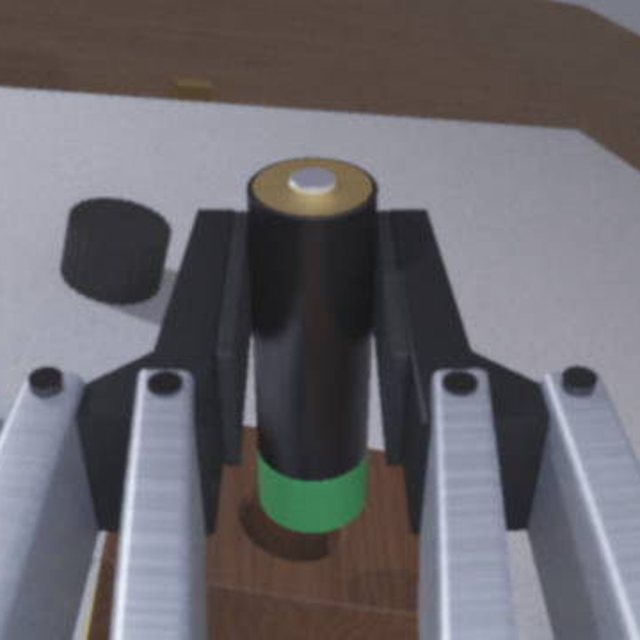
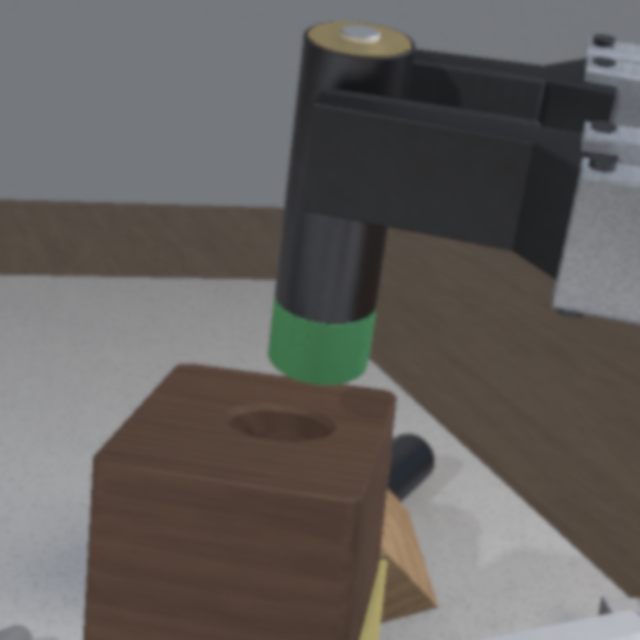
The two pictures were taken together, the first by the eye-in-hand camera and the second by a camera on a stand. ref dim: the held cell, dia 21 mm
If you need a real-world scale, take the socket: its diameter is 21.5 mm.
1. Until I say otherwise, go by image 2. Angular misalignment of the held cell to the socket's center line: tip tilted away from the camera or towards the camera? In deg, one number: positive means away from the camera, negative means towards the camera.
+15
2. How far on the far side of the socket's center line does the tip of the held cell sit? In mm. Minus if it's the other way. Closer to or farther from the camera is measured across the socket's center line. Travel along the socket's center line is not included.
0
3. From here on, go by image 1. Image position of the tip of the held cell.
(312, 495)
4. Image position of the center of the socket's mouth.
(293, 521)
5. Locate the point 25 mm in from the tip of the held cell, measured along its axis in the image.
(312, 401)
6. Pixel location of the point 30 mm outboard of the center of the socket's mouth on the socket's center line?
(329, 416)
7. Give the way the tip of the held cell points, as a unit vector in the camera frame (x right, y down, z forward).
[0.00, 0.92, 0.39]
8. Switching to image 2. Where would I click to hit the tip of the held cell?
(317, 359)
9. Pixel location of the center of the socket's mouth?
(279, 421)
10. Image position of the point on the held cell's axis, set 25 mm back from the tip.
(331, 253)
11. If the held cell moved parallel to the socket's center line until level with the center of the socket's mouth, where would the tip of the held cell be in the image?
(311, 425)
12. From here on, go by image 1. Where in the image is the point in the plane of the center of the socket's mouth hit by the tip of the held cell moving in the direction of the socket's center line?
(295, 543)
